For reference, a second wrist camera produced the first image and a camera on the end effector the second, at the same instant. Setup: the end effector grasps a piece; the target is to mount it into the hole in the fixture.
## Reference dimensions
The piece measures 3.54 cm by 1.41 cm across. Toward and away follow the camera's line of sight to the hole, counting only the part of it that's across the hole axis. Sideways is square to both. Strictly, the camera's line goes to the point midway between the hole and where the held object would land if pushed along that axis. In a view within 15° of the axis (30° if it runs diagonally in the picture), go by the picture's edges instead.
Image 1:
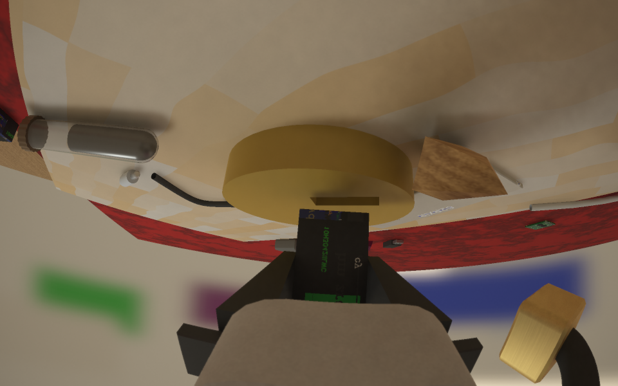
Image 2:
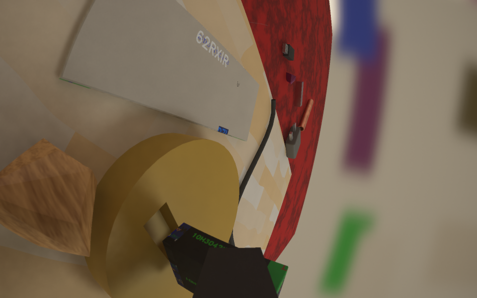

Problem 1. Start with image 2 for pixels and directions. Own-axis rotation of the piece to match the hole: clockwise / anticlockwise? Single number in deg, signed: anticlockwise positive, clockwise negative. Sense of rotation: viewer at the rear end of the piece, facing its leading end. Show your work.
Across its leading end, its midline runs from (170, 265) to (188, 247)
Matched to the hole, that would run from (171, 266) to (188, 245)
So it's rolled about 12° clockwise
Final answer: +12
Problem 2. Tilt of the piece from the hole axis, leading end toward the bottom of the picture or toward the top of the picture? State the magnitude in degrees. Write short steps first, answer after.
Leading end at (179, 255)
10 mm back along its center line: (196, 265)
If it were straight, that would be at (196, 265)
The difference has a component of 0.2 px toward the bottom of the picture
At about 2.06 px/mm, that's 0.2 / 2.06 = 0.1 mm
Its rear end leans asin(0.1 / 10) = 1° that way, so its leading end points toward the top of the picture
Final answer: 1° up
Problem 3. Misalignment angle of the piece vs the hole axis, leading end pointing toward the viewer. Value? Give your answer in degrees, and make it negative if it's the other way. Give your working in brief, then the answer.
If it were straight, the piece would be seen about 60° from end-on
It's seen about 60° from end-on
Its rear end leans 60 - 60 = 0°
Final answer: 0
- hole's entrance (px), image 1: (345, 201)
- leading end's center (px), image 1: (333, 214)
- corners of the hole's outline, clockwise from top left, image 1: (309, 197), (379, 196), (379, 205), (315, 205)
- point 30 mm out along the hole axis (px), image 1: (343, 256)
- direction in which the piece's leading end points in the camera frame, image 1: [0.08, -0.94, 0.33]
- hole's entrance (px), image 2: (168, 236)
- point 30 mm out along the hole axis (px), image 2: (220, 264)
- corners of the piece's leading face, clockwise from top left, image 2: (161, 240), (183, 222), (193, 266), (177, 283)
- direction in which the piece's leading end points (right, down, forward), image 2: [-0.88, -0.20, 0.44]
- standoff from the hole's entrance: 8.4 mm
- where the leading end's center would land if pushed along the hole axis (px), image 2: (167, 248)
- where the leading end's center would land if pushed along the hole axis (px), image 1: (334, 199)
